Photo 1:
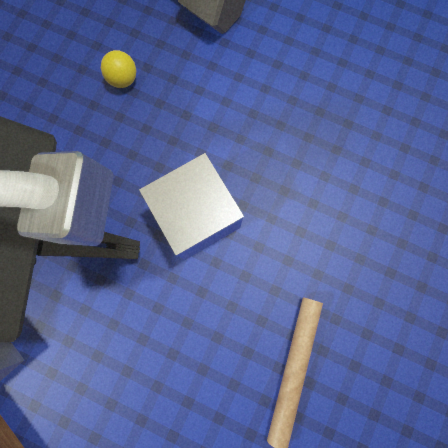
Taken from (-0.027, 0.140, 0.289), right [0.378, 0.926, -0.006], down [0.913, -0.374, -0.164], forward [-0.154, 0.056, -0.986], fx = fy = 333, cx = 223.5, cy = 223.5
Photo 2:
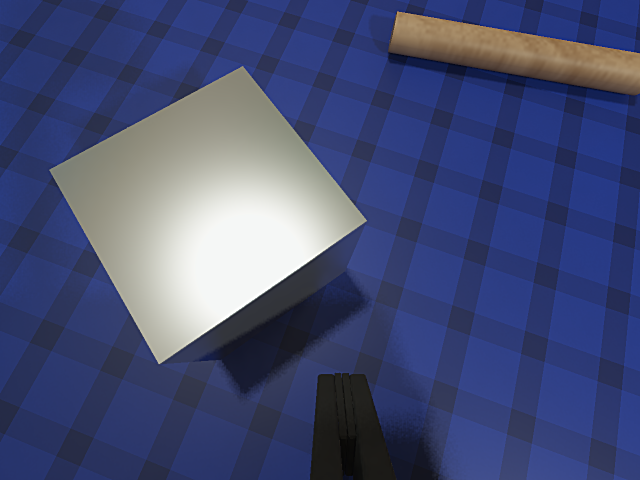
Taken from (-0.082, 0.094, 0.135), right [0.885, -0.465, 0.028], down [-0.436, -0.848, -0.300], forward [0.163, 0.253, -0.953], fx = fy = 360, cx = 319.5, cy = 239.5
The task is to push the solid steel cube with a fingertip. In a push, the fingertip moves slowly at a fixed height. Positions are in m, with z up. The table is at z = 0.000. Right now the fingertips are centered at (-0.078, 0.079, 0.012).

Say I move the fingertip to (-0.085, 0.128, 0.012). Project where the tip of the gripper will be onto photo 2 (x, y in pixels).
(256, 266)

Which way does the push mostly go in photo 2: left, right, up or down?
up

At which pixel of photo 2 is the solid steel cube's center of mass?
(230, 231)

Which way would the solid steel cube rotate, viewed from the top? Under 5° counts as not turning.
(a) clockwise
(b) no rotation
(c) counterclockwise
b
